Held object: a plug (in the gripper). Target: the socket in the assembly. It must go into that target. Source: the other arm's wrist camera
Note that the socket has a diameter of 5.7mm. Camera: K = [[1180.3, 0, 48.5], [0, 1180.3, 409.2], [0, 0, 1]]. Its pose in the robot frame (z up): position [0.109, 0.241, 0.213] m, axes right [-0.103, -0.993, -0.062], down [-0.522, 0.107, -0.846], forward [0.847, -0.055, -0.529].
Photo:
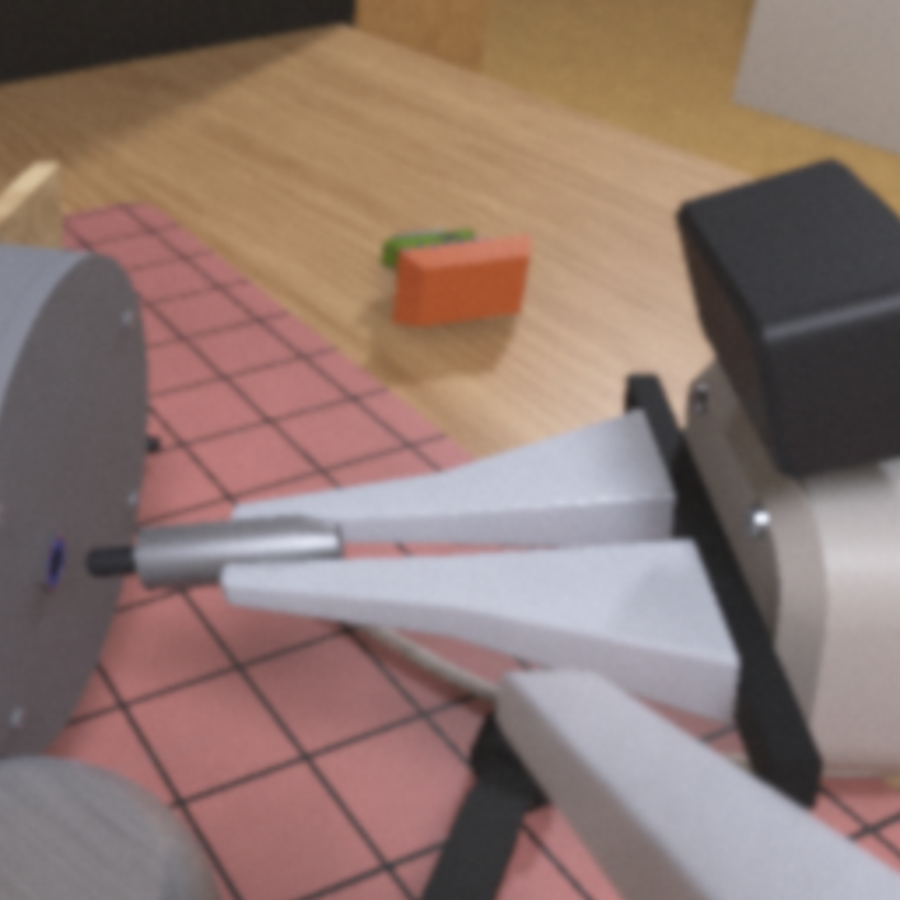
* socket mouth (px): (55, 562)
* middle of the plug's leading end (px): (89, 563)
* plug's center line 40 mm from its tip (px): (303, 546)
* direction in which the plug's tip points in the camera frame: [-0.92, 0.12, 0.36]
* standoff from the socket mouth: 6.8 mm
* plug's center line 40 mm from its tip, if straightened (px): (303, 605)
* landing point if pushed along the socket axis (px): (55, 556)
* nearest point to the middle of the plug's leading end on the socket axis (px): (89, 569)
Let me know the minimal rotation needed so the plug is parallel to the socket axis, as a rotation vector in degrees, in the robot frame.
[12, -6, -6]
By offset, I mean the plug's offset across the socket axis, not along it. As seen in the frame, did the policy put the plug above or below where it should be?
Above
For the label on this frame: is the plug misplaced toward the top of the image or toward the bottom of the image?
Top
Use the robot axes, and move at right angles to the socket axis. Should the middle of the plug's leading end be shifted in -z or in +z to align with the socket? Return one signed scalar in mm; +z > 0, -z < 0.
-1.3
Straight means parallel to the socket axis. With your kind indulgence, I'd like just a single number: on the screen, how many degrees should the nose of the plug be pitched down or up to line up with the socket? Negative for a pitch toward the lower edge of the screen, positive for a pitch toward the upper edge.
+14.6°
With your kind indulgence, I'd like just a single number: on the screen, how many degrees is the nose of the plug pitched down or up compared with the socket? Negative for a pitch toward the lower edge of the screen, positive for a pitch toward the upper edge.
-14.6°
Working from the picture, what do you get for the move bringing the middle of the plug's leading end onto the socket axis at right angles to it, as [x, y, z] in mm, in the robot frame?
[0.0, 0.0, -1.3]
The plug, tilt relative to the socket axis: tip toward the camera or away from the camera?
away
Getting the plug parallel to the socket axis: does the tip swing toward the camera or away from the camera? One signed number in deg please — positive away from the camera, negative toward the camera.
-4.4
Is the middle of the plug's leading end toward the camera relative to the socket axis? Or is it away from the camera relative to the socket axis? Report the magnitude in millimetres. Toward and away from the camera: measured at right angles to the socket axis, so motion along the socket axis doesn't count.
toward, 0.8 mm
